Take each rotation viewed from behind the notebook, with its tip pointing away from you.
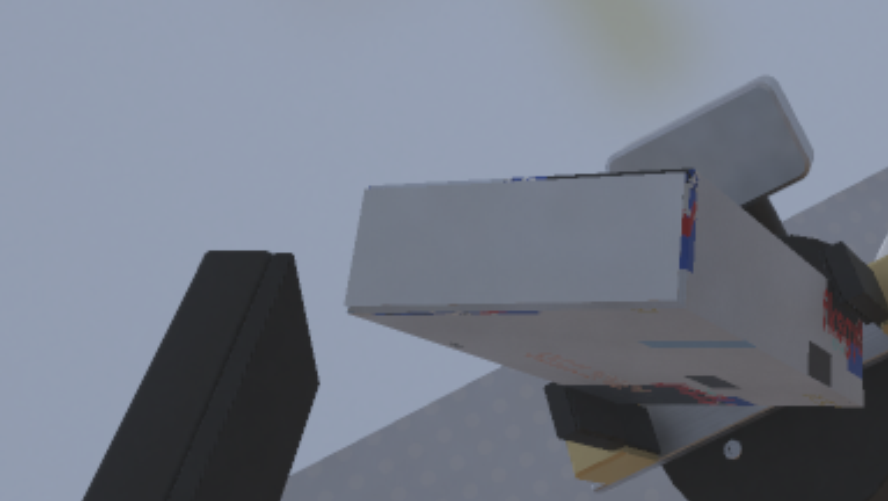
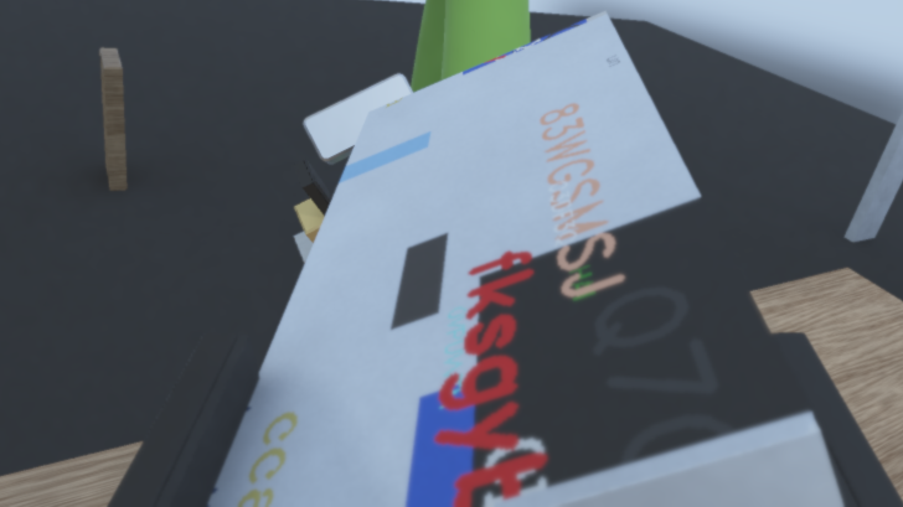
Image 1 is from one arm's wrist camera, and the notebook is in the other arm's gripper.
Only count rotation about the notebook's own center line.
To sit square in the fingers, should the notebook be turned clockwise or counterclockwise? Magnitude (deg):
24 degrees clockwise

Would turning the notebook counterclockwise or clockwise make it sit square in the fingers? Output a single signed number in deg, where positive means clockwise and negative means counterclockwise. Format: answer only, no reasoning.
24
